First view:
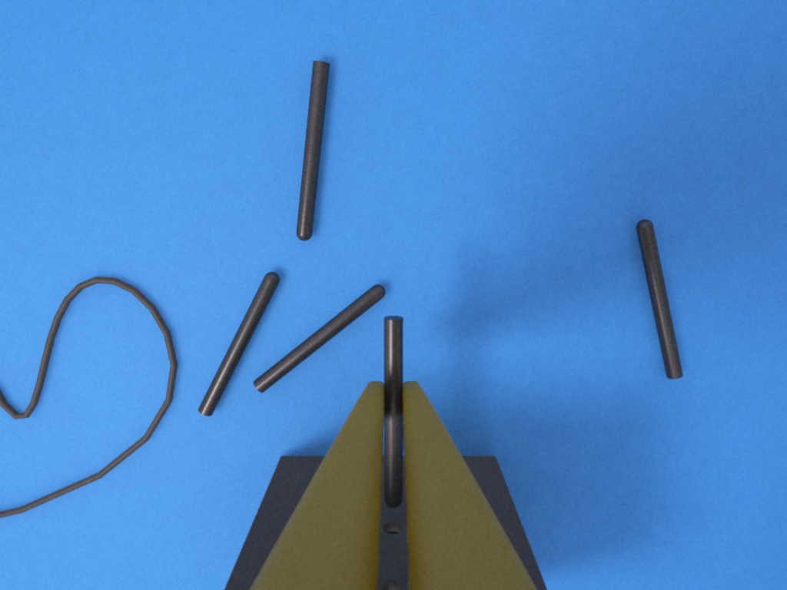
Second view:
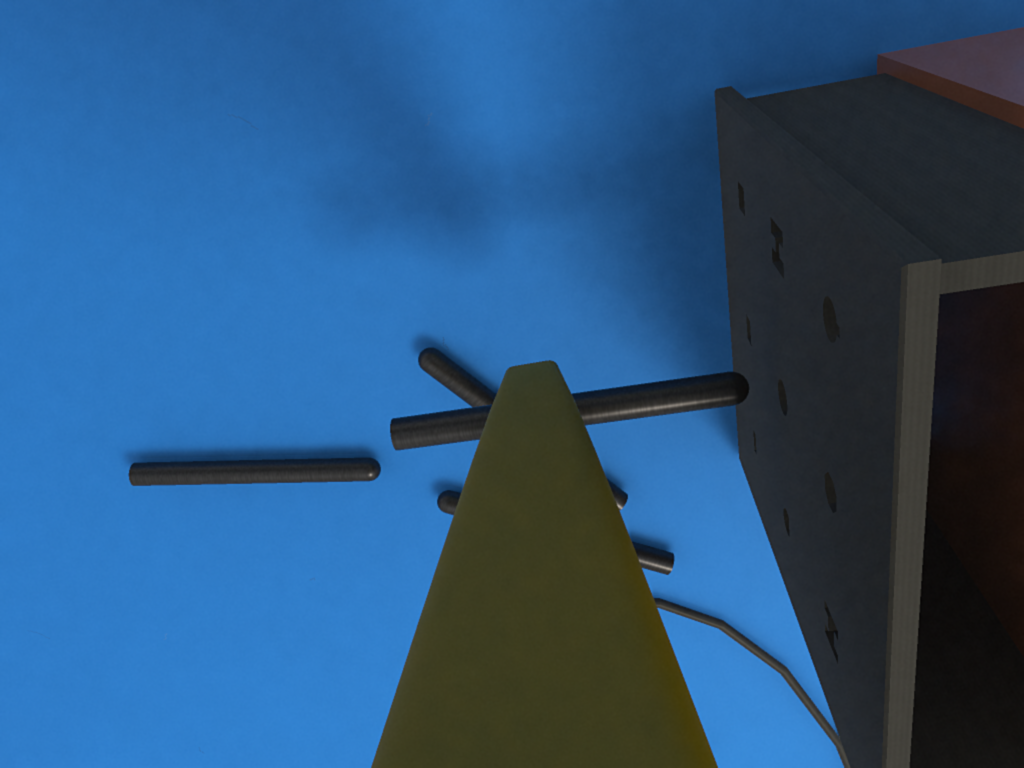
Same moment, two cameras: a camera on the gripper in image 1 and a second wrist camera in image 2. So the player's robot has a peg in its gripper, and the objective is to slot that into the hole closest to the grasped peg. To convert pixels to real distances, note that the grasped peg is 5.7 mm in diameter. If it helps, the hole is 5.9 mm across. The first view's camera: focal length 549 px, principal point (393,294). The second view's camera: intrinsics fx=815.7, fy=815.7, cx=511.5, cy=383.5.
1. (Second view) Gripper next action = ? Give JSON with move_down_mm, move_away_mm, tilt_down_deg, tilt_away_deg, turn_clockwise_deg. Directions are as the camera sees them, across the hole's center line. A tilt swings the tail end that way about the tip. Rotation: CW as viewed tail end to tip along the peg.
{"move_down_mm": 2.5, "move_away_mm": -3.7, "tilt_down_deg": 0, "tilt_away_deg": 0, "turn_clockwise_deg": 0}
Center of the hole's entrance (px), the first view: (392,527)
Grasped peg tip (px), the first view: (393,506)
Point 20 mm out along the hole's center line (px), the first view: (392,467)
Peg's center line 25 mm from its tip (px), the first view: (393,431)
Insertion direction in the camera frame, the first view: [0.00, 0.98, 0.19]
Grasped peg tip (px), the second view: (748,386)
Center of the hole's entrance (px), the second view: (782,397)
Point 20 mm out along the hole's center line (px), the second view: (656,414)
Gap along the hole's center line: 4 mm
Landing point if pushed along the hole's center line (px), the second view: (775,382)
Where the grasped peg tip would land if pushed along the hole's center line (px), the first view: (393,519)
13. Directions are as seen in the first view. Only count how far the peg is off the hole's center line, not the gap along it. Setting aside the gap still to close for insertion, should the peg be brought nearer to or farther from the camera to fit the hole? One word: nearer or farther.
nearer
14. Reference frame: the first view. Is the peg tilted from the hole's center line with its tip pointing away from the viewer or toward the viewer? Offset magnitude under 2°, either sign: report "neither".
neither
